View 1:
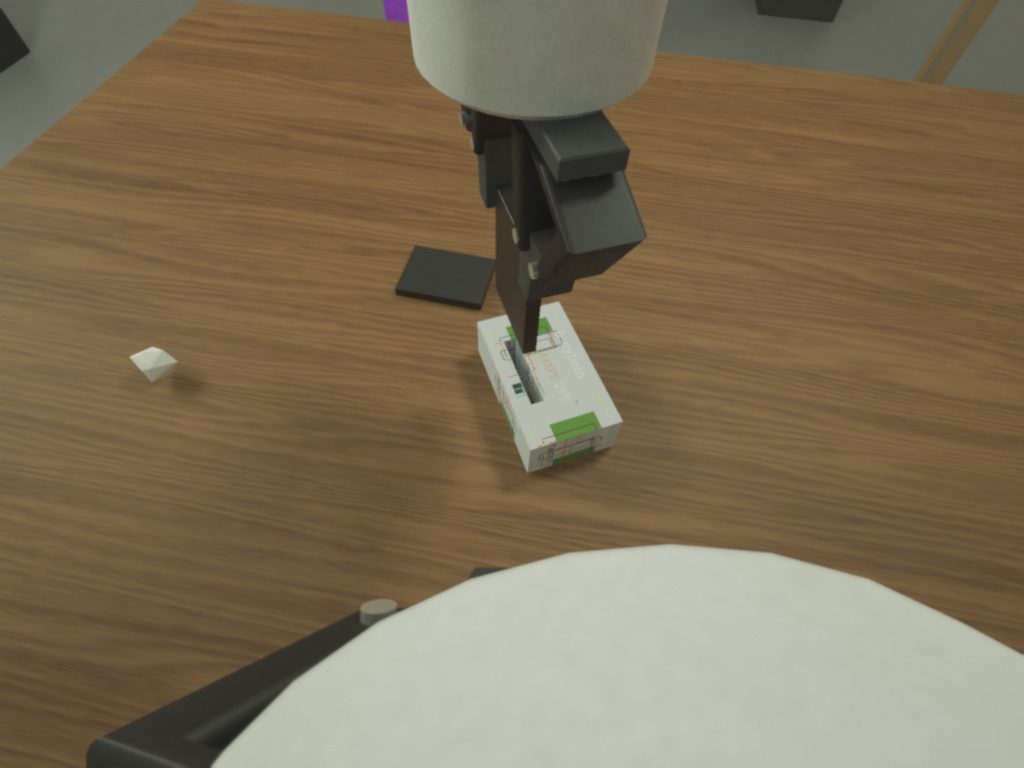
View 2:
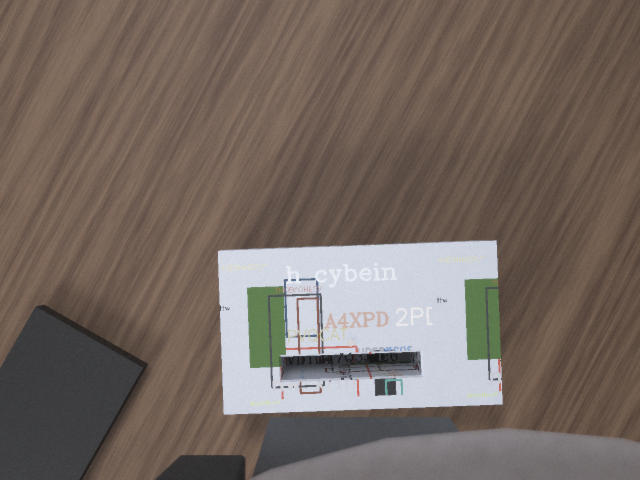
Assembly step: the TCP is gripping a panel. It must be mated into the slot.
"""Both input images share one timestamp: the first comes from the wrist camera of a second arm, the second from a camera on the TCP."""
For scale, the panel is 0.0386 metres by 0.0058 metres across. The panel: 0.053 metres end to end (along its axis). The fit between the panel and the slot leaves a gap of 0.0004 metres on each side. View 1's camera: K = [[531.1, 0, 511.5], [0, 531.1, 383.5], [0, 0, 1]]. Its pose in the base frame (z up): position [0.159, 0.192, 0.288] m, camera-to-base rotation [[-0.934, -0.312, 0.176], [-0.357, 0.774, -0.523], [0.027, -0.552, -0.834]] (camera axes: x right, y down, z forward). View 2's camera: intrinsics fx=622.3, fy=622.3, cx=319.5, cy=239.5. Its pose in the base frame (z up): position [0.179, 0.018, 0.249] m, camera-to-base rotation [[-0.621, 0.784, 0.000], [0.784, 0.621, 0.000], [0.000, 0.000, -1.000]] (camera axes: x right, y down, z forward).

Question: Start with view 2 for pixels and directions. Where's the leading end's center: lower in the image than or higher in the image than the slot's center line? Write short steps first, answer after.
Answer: Leading end at (359, 430), slot at (351, 366)
Gap along the axis ≈ 40.5 mm
Pushed straight in, it lands at (350, 386)
Its miss has a component of 20.0 px down in the image
Scale that way ≈ 3.56 px/mm
Offset = 20.0 / 3.56 = 5.6 mm
Answer: Lower

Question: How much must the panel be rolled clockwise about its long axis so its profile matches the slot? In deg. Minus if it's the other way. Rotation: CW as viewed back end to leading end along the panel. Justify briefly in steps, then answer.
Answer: Across its leading end, its midline runs from (269, 430) to (448, 430)
Matched to the slot, that would run from (269, 433) to (448, 427)
So it's rolled about 2° clockwise
Answer: -2
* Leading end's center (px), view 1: (515, 318)
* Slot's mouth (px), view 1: (523, 369)
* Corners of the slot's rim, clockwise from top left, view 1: (504, 341), (516, 338), (544, 400), (531, 404)
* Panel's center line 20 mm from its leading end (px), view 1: (516, 285)
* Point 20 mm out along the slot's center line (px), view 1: (525, 345)
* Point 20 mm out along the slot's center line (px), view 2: (355, 382)
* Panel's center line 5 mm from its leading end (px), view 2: (360, 437)
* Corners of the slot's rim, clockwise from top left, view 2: (280, 357), (420, 351), (421, 375), (281, 380)
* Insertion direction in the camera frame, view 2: [0.00, 0.00, 1.00]
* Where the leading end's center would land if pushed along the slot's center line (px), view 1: (512, 372)

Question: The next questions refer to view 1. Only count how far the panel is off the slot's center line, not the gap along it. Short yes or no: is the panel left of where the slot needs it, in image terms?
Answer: Yes

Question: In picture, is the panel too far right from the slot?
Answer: No
